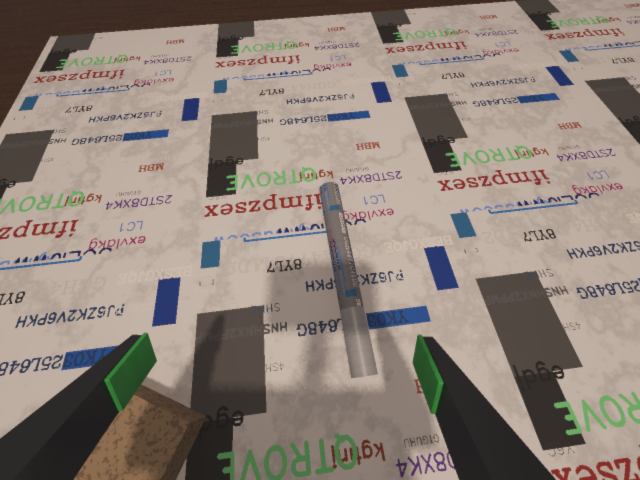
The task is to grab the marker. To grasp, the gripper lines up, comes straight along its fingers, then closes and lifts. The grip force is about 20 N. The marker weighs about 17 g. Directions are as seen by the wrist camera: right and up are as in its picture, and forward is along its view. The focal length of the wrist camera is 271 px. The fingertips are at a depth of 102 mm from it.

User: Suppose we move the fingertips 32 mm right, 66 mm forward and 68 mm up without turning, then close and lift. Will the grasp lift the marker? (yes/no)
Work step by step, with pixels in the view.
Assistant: Open fingertips: [270, 195] and [429, 195]
Their height above the table: 52 mm
Way in: clear.
Between the pads: nothing. They close 39 mm to the side of it.
Answer: no

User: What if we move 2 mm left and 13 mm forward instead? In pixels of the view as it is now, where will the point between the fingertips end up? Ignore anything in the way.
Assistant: [283, 335]

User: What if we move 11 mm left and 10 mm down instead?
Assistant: [254, 374]

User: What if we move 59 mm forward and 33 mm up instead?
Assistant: [296, 251]

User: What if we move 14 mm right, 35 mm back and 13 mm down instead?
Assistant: [322, 456]

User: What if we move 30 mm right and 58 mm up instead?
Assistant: [364, 193]

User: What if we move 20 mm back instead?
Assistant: [274, 373]

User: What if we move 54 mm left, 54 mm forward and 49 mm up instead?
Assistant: [201, 224]

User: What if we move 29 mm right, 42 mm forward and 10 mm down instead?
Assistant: [348, 334]
